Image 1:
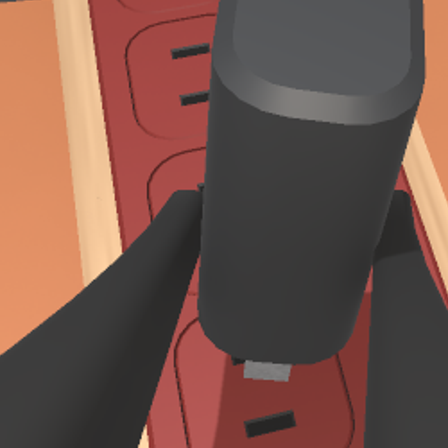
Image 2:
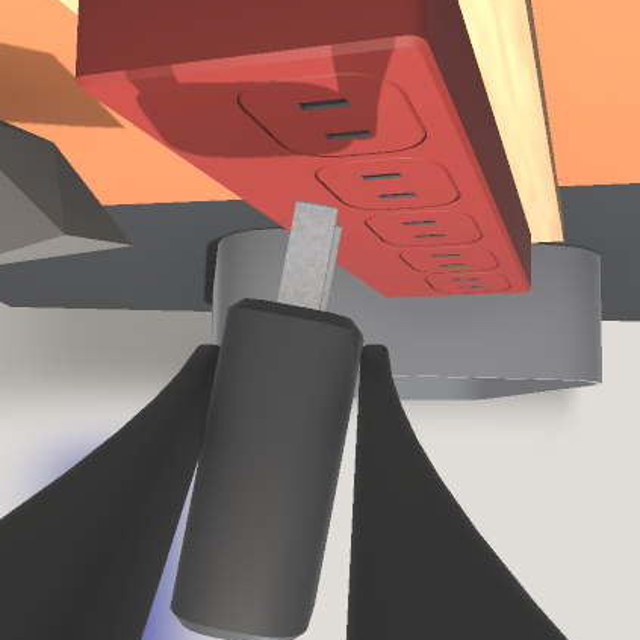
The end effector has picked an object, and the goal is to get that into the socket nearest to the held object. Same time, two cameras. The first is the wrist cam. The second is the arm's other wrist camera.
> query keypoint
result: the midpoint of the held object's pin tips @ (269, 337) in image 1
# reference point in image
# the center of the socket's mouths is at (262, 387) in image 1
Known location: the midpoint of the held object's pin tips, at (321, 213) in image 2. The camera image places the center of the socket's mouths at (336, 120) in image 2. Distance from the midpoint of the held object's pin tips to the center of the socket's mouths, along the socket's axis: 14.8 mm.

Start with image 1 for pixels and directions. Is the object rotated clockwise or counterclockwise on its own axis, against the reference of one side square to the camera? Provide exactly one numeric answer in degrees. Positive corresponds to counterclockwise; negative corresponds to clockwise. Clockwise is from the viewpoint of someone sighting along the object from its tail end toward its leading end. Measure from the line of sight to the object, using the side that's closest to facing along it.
4
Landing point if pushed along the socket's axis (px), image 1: (277, 382)
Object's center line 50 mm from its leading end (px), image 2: (261, 527)
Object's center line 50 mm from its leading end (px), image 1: (308, 99)
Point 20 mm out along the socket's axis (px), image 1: (248, 325)
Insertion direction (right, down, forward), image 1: [-0.01, 0.58, 0.82]
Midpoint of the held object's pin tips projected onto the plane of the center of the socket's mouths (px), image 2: (322, 122)
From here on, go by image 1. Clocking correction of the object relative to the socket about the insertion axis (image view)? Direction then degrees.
CCW 15 deg
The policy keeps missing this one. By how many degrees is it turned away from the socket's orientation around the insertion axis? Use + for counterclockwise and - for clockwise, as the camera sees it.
-15°
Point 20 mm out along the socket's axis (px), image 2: (335, 244)
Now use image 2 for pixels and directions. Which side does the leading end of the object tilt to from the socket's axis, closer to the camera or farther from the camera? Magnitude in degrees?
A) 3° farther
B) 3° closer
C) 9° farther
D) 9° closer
B
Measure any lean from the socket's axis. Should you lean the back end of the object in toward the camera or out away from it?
toward
